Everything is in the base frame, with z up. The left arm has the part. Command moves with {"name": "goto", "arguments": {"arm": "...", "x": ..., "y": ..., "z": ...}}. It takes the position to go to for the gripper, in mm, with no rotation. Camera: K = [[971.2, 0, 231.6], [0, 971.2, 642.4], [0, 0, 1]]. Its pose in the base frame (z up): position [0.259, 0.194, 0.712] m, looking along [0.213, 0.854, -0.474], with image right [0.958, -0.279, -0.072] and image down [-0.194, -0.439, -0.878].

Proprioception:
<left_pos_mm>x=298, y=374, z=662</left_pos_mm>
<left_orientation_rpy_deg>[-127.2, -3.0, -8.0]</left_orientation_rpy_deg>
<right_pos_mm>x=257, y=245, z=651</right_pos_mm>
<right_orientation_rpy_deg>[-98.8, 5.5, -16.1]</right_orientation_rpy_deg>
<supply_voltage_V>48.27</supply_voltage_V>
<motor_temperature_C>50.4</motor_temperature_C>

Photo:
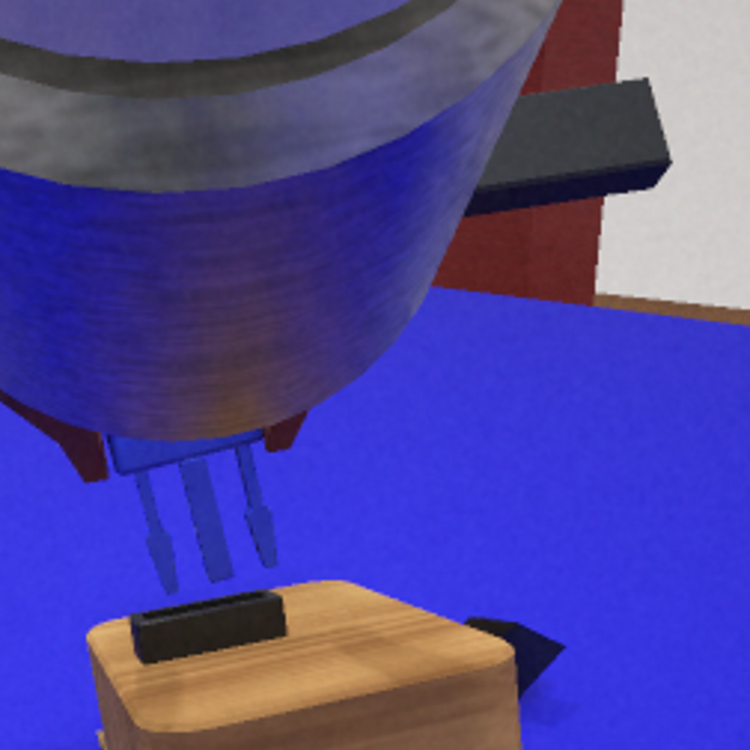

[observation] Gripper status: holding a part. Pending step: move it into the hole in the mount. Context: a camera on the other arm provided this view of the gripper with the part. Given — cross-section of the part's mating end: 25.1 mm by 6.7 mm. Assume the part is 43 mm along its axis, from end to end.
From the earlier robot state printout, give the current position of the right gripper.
x=257, y=245, z=651
